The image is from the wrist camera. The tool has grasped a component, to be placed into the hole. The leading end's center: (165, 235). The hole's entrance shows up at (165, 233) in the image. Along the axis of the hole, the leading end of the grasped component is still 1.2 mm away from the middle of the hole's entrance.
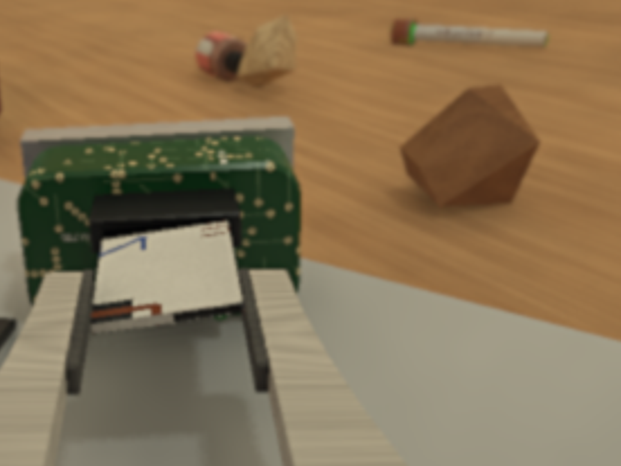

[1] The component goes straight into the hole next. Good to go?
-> Not yet. Twist the component 7 deg clockwise, as seen from its tail end. Then guide it straight in.
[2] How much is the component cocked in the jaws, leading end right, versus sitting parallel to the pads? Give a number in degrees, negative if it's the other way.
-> 0
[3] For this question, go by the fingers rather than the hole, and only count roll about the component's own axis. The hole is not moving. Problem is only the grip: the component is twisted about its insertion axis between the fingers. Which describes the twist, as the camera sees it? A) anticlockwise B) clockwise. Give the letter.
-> A
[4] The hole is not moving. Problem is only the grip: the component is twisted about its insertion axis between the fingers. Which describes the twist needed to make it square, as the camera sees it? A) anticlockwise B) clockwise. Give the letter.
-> B
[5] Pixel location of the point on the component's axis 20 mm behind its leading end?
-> (166, 283)
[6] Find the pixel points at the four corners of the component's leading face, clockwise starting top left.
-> (102, 240), (227, 221), (228, 231), (104, 249)
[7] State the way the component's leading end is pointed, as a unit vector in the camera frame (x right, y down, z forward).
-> [0.01, -0.40, 0.92]
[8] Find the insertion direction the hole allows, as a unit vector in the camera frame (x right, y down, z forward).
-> [0.00, -0.39, 0.92]
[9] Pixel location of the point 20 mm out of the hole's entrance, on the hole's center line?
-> (166, 280)
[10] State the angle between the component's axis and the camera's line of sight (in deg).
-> 24
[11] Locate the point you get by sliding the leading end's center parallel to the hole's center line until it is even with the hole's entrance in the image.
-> (165, 232)
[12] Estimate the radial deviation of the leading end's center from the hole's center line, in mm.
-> 0
